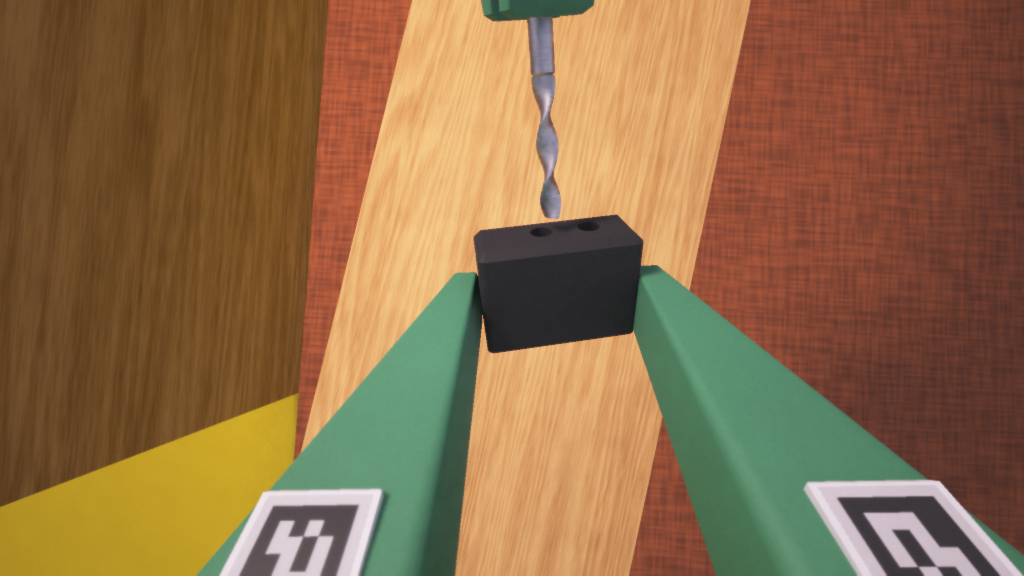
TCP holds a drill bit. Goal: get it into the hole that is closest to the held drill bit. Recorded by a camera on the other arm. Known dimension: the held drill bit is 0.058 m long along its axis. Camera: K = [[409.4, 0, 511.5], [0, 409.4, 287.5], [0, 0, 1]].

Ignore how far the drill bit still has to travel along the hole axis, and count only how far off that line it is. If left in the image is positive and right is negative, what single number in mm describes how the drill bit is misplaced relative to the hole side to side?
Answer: -2.6 mm
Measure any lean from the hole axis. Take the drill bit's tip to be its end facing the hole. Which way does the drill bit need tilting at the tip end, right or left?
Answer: Left
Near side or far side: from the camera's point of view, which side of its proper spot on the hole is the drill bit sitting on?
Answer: Far side
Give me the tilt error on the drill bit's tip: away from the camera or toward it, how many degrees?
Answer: Toward the camera, 6°
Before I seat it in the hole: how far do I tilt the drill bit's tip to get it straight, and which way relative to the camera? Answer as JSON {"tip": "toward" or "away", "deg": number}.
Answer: {"tip": "away", "deg": 6}
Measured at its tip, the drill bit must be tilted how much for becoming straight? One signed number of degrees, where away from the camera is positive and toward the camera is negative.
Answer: +6°
